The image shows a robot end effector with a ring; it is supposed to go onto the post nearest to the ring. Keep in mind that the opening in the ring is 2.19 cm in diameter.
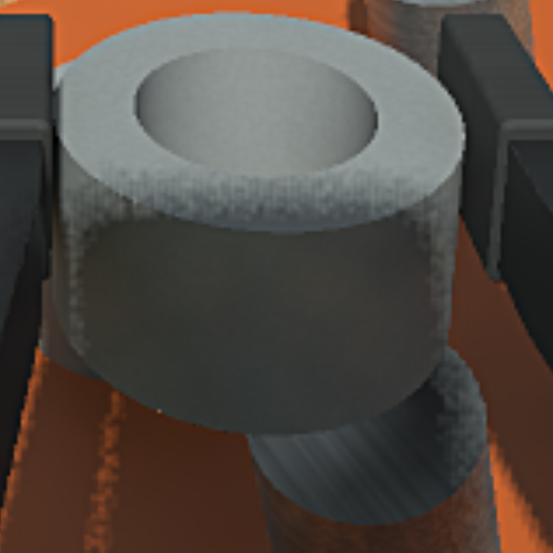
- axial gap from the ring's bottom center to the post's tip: 7 mm
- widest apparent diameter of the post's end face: 241 px
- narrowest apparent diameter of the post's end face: 209 px
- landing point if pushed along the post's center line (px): (258, 340)
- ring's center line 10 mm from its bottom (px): (251, 196)
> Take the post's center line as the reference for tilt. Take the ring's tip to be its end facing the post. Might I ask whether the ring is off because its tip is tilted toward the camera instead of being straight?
Yes
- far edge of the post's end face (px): (341, 315)
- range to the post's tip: 14.1 cm
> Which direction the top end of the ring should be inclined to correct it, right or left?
It should be inclined to the left.
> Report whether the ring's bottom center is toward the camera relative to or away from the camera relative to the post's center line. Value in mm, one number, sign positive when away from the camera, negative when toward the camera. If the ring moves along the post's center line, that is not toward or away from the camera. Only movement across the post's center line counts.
+9
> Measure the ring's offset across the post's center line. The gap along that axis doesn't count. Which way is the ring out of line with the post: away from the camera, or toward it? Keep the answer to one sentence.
It is out of line away from the camera.
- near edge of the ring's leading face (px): (276, 438)
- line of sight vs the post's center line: 38°
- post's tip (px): (362, 411)
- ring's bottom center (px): (247, 289)
